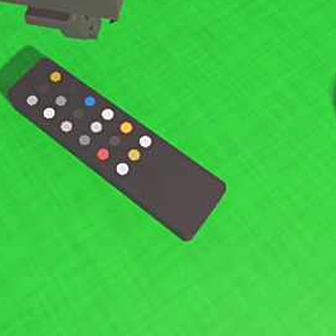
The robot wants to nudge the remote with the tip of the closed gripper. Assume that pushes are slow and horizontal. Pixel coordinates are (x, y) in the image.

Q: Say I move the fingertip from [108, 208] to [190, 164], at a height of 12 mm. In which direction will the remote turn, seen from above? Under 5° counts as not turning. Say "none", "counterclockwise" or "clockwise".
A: counterclockwise

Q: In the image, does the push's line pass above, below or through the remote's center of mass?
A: Below it

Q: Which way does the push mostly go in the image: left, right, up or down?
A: right
